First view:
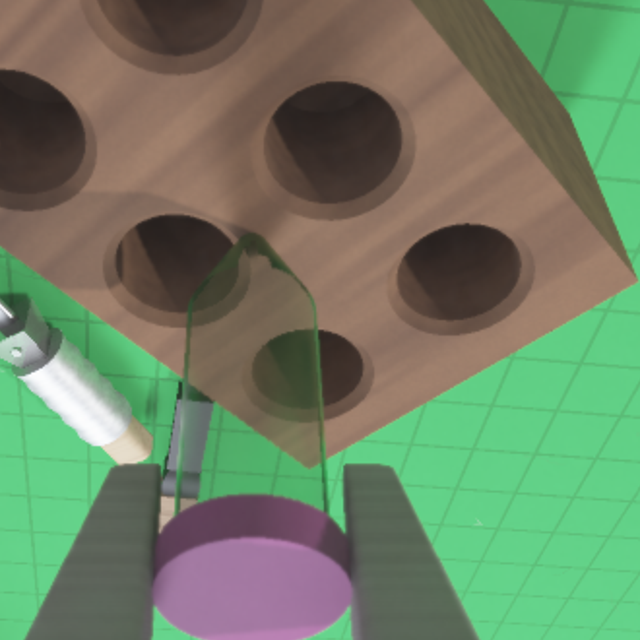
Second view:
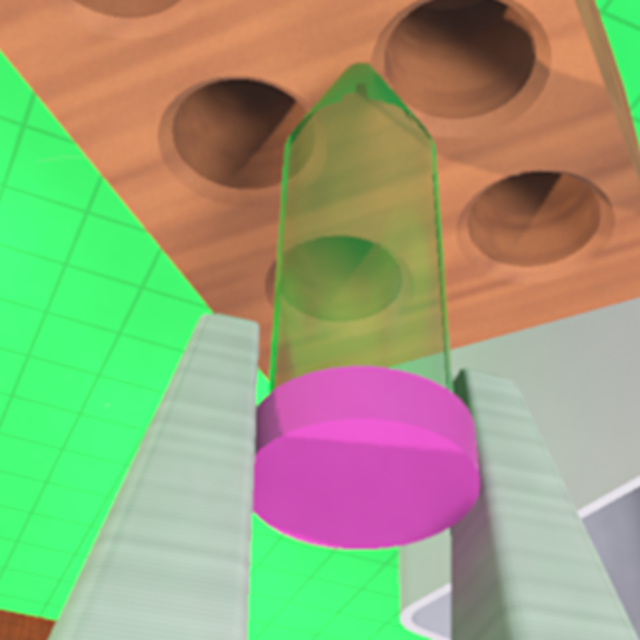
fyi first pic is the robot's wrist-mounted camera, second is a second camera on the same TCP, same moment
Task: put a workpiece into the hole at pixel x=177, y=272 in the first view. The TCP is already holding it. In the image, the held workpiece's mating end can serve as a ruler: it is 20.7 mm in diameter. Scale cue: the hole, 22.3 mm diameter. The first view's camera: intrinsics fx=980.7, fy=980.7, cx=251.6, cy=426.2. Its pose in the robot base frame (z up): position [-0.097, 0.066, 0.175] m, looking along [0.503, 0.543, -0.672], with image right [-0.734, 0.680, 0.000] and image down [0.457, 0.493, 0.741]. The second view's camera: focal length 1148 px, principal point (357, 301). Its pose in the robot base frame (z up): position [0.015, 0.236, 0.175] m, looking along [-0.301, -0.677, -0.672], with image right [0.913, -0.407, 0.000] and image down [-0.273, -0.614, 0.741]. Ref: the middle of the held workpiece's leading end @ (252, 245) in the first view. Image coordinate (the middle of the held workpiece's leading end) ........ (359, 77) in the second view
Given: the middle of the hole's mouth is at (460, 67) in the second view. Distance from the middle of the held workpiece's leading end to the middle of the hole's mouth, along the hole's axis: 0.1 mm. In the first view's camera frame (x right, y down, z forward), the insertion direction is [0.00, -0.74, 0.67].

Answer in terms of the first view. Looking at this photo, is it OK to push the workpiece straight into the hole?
Not yet. Shift the workpiece 12.9 mm left and 7.0 mm to the far side. Then guide it straight in.
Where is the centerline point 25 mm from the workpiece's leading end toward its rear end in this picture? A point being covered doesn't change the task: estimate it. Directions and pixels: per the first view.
(252, 343)
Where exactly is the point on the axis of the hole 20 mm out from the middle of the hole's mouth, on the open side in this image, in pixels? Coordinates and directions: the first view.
(170, 350)
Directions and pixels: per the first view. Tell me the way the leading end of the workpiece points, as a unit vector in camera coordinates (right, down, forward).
[0.00, -0.74, 0.67]
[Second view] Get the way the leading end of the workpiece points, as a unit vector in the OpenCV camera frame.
[0.00, -0.74, 0.67]
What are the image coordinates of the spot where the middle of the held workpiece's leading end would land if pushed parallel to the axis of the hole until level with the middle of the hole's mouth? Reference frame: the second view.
(359, 76)
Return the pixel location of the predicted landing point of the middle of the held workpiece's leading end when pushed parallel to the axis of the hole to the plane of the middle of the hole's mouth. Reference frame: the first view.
(252, 244)
